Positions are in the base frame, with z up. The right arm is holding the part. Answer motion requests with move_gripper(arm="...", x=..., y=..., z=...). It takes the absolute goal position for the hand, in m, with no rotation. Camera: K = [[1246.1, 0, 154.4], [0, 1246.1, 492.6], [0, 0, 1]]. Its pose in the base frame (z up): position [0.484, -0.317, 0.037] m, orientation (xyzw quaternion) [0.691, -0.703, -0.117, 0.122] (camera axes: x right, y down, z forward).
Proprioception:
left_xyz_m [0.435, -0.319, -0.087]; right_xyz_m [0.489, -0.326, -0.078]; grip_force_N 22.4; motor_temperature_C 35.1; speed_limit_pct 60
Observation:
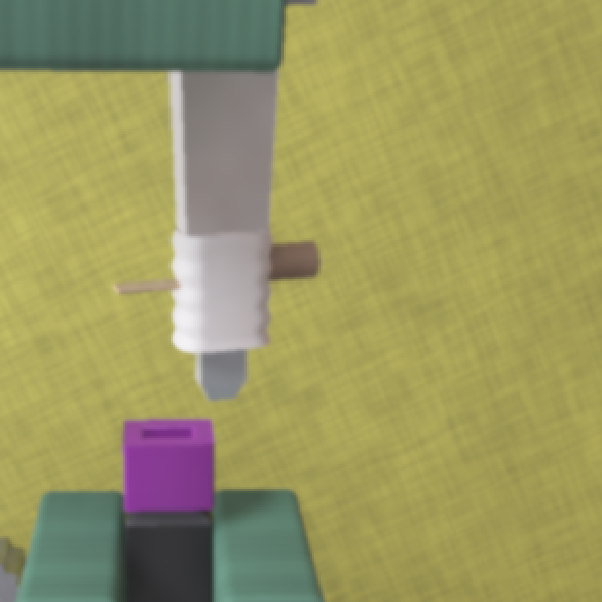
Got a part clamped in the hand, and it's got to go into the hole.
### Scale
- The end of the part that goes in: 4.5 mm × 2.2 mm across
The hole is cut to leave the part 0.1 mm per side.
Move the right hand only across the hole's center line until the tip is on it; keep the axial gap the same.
move_gripper(arm="right", x=0.489, y=-0.321, z=-0.074)
